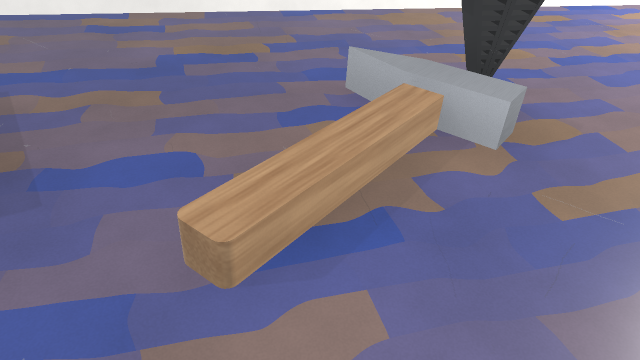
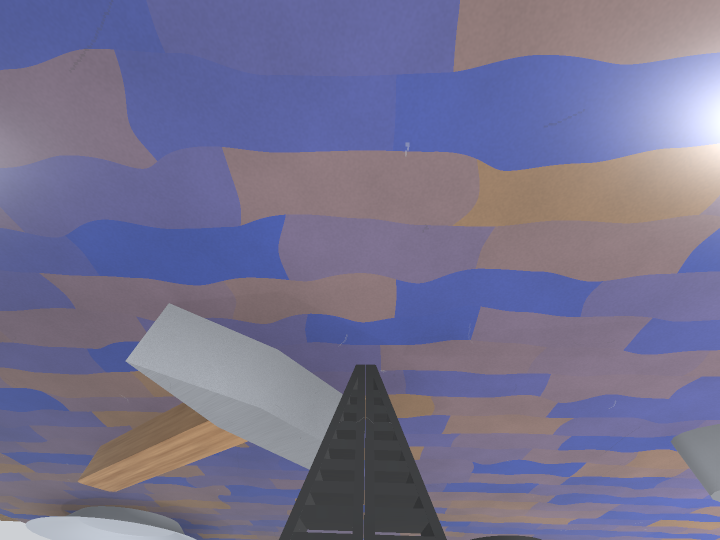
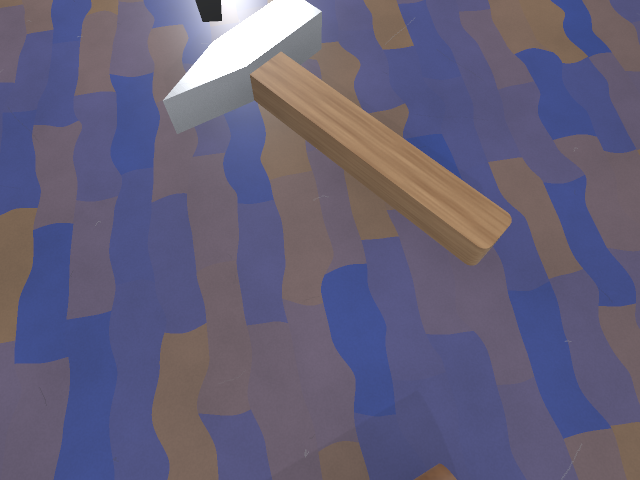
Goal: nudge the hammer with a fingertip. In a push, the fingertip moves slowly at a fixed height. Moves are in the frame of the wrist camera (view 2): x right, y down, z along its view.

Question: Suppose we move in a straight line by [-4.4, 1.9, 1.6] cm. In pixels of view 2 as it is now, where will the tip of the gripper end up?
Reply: [266, 402]

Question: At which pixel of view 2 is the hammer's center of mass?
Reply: [266, 407]

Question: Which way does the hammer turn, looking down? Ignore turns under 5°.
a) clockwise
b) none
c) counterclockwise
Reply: b

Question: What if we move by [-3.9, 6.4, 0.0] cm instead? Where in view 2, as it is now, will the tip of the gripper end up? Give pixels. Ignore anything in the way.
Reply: [267, 535]
